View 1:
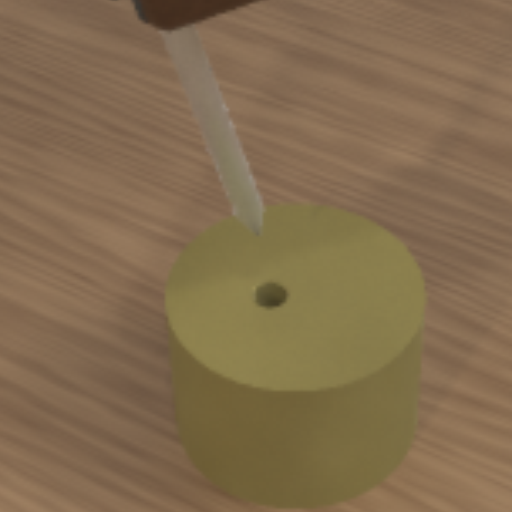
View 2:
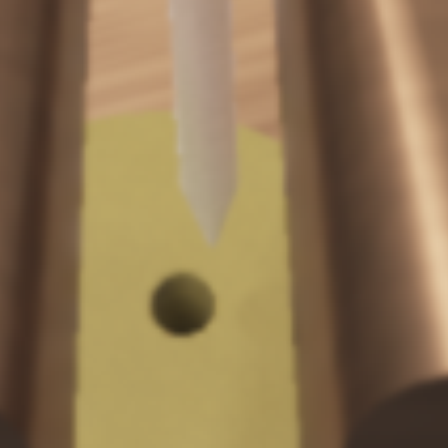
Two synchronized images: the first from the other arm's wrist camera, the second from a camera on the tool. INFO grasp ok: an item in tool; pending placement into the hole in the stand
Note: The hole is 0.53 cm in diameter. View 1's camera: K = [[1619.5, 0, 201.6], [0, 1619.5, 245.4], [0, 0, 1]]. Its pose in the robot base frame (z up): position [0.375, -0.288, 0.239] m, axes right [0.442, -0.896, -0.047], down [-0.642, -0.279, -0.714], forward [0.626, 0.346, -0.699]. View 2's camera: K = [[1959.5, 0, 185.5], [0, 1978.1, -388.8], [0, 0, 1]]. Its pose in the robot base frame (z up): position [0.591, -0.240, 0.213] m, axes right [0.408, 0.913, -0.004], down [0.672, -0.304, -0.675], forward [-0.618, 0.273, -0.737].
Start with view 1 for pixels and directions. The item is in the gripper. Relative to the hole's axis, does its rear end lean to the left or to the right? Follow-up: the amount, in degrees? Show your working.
Tip at [258, 234]
30 mm back along its center line: [211, 115]
If it were straight, that would be at [253, 76]
The difference has a component of 42.6 px to the left
At about 7.38 px/mm, that's 42.6 / 7.38 = 5.8 mm
Its rear end leans asin(5.8 / 30) = 11° that way, so its tip points to the right
Final answer: left, 11°
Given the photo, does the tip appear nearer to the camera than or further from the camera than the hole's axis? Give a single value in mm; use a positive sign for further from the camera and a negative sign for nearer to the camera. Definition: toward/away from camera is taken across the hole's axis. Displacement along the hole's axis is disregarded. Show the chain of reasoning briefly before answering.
View 1: tip at [258, 234], hole at [270, 293]
View 2: tip at [212, 243], hole at [183, 303]
Let g be the gap along the axis, d the offset away from view 1's camera, and s the offset to the right in view 1
s ≈ -1.5 mm
In view 1 it looks 8.9 mm out along the axis: 0.69 g + 0.72 d = 8.9
In view 2 it looks 4.3 mm out along the axis: 0.39 g - 0.6 d - 0.7 s = 4.3
Solving: g = 11.1 mm, d = 1.8 mm
Final answer: +1.8
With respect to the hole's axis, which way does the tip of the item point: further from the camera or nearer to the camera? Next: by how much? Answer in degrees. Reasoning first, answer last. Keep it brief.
Tip at [258, 234]
30 mm back along its center line: [211, 115]
If it were straight, that would be at [253, 76]
The difference has a component of 29.8 px nearer to the camera
At about 4.68 px/mm, that's 29.8 / 4.68 = 6.4 mm
Its rear end leans asin(6.4 / 30) = 12° that way, so its tip points further from the camera
Final answer: further, 12°
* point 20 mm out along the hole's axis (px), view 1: [267, 198]
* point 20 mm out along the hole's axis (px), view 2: [182, 188]
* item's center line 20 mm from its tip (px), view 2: [202, 46]
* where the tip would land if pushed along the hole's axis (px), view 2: [211, 303]
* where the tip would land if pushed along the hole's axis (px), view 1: [260, 285]
